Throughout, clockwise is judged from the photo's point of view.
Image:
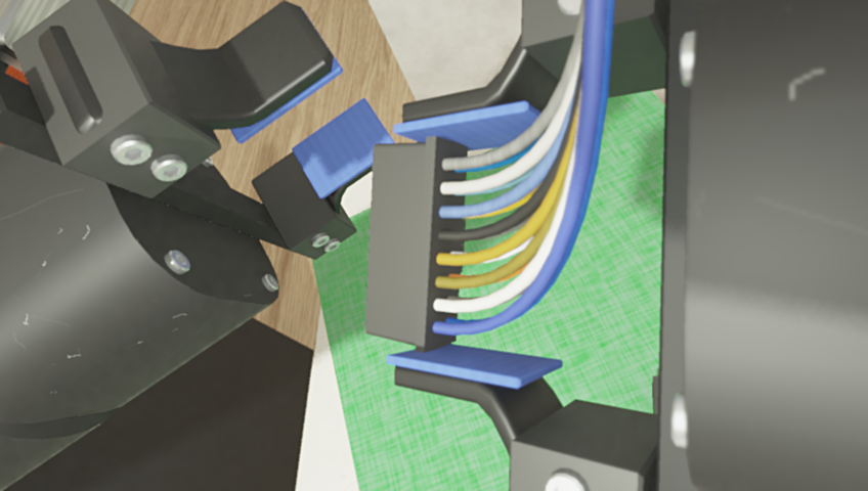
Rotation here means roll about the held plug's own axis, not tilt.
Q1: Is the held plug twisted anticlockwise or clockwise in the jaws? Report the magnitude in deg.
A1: 4.7° anticlockwise
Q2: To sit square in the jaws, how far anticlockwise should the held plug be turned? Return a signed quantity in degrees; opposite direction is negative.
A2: -4.7
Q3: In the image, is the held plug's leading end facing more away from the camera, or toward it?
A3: Away
